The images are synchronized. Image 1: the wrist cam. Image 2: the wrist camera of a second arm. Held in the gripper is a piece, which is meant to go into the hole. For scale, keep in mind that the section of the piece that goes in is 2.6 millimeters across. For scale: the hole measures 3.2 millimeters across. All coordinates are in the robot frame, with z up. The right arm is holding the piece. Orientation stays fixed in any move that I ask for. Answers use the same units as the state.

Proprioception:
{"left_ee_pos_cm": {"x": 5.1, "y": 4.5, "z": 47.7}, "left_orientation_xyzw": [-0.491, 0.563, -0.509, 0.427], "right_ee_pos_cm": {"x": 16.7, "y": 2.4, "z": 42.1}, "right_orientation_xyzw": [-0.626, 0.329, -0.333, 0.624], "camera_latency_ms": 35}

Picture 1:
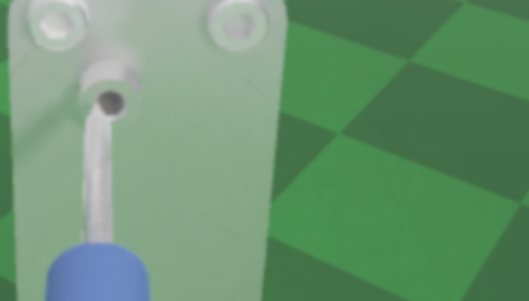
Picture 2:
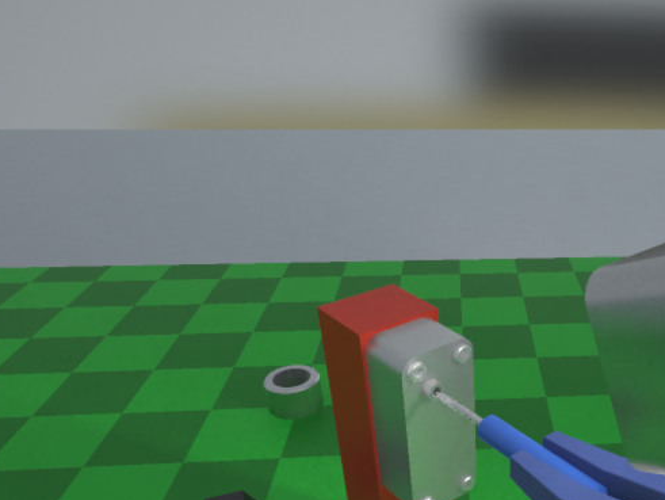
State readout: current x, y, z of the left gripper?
{"x": 5.1, "y": 4.5, "z": 47.7}
